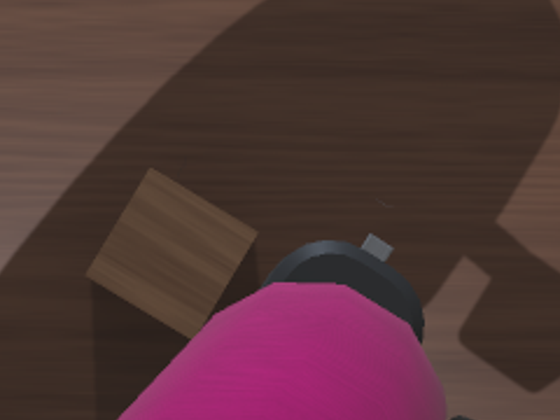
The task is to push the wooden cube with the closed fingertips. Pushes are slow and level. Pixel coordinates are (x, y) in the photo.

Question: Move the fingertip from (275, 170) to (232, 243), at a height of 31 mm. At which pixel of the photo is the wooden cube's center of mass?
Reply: (172, 256)

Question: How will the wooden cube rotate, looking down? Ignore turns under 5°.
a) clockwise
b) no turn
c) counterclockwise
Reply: a
